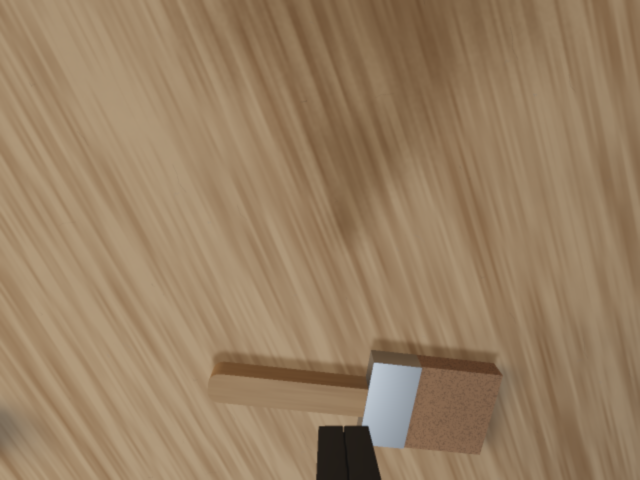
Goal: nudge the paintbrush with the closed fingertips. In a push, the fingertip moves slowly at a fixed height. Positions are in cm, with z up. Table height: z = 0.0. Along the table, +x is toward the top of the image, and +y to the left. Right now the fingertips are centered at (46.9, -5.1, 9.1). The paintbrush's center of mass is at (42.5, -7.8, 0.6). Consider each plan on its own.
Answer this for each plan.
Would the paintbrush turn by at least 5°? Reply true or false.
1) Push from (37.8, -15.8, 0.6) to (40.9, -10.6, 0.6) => false
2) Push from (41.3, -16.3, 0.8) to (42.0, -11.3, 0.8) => false
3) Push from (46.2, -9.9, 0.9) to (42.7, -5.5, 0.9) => true
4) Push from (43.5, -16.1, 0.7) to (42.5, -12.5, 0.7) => false
